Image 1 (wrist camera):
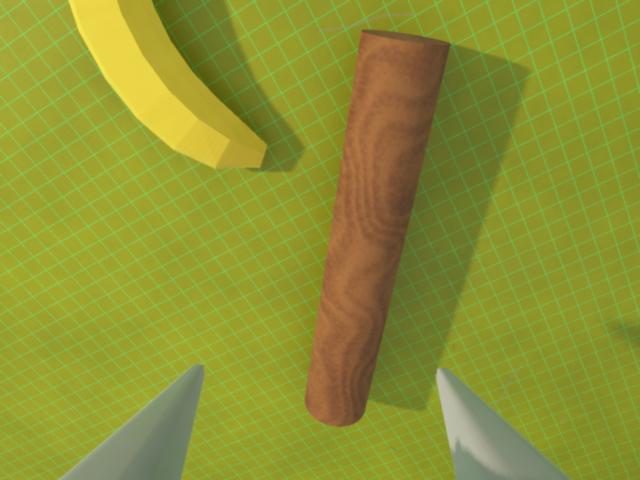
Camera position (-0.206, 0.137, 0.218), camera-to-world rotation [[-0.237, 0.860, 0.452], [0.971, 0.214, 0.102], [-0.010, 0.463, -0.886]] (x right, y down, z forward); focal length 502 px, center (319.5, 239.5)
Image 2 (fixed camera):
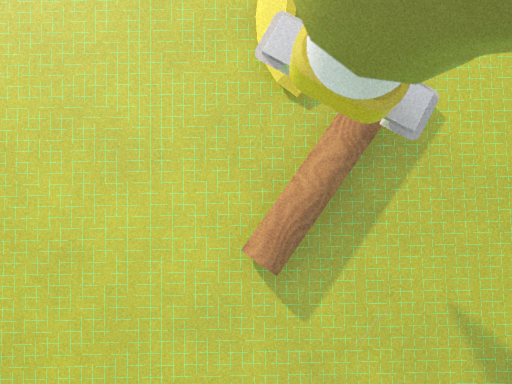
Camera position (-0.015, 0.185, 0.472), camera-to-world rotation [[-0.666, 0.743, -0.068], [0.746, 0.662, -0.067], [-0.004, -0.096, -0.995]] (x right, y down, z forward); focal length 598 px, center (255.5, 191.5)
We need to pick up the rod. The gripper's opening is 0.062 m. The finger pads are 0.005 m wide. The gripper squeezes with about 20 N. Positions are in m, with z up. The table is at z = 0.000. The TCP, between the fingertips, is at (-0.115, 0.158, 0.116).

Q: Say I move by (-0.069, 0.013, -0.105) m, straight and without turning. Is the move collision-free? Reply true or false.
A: true

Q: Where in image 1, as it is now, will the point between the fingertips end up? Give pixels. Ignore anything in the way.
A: (397, 62)

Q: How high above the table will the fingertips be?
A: 0.012 m
